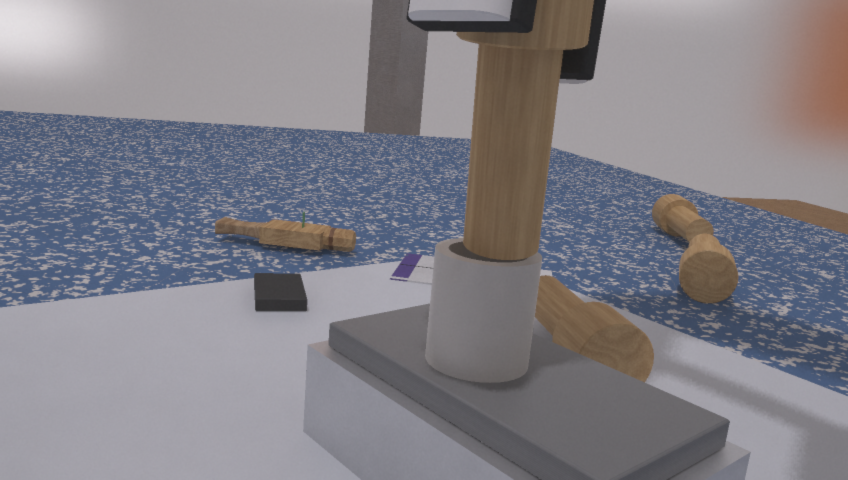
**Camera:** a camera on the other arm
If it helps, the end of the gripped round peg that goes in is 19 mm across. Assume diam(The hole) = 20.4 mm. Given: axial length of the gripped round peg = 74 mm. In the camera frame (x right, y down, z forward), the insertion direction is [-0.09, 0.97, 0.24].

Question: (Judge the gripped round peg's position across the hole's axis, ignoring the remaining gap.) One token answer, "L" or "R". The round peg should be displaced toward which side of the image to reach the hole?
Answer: L
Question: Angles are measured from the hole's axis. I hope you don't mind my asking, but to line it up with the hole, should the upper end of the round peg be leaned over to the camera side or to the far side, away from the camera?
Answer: Far side
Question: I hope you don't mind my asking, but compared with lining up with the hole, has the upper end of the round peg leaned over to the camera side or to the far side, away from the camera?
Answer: Camera side
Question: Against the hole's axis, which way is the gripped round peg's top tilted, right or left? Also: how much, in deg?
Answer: left, 1°
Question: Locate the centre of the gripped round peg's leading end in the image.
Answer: (500, 244)
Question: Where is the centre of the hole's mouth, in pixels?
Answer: (488, 251)
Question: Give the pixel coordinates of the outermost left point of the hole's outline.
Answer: (448, 246)
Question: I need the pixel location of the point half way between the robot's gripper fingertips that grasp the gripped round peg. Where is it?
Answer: (508, 53)
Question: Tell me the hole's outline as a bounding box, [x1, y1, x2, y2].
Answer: [448, 241, 528, 262]
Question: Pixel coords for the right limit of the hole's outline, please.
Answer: (528, 255)
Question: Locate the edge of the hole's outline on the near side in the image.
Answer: (487, 261)
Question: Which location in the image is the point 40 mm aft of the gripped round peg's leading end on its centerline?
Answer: (516, 84)
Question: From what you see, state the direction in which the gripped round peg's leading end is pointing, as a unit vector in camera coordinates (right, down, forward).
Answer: [-0.05, 0.92, 0.39]
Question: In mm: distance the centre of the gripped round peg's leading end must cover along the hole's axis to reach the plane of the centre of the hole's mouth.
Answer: 2.3 mm
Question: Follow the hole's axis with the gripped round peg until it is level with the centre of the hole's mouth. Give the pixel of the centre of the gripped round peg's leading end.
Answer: (499, 253)
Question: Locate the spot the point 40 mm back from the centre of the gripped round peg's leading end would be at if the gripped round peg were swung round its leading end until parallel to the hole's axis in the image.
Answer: (519, 82)
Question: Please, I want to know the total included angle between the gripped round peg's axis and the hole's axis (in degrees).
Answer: 9°
